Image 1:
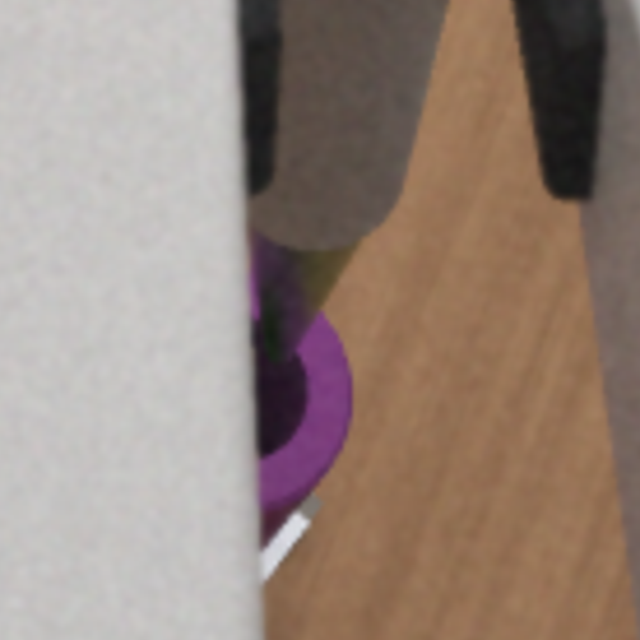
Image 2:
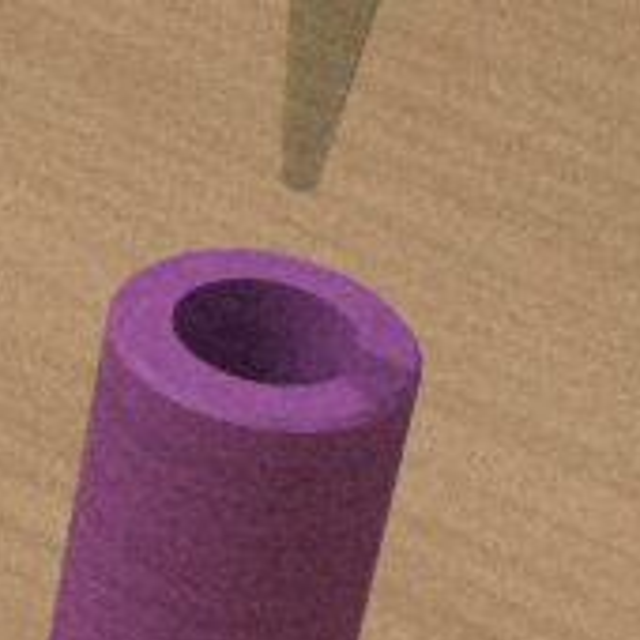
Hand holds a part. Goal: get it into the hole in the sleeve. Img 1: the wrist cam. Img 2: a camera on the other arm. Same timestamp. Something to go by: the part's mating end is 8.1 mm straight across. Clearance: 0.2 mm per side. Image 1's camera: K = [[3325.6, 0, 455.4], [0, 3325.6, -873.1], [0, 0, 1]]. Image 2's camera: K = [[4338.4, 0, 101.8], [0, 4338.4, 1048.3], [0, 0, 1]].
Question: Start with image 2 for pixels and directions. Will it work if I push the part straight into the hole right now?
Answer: Not yet. Tilt the part's tail end 9 degrees away from the viewer, pivoting on its tip. Move the part 0.9 mm toward the viewer. Then push it straight in.
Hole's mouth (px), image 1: x=239, y=387
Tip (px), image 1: x=280, y=350
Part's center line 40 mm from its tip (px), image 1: x=327, y=91
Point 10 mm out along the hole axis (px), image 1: x=274, y=335
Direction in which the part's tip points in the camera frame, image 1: [-0.10, 0.60, 0.79]
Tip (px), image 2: x=299, y=179
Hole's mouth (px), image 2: x=266, y=331
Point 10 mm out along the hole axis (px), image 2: x=308, y=133
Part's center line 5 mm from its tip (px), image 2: x=316, y=87
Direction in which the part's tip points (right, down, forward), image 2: [-0.11, 0.63, 0.77]
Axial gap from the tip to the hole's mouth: 7.2 mm
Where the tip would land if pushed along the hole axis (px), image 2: x=269, y=320
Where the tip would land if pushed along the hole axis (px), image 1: x=254, y=387
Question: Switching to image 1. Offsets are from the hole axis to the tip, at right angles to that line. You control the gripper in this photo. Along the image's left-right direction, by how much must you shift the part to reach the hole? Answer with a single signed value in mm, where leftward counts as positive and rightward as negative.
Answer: +0.9 mm
